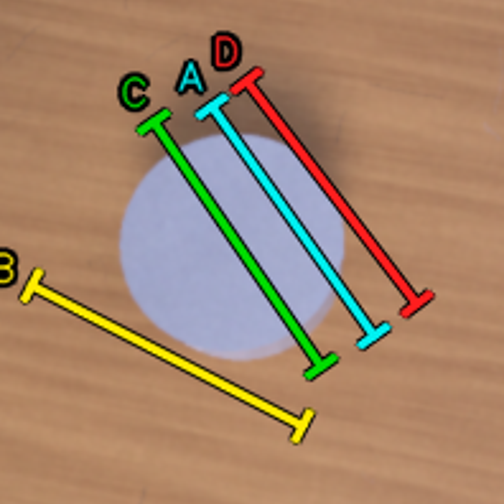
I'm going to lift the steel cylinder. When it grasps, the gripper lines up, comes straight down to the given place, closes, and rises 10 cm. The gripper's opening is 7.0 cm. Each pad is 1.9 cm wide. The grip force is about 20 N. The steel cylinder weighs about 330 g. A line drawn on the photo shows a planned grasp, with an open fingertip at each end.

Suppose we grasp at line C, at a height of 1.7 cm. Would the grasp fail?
No.
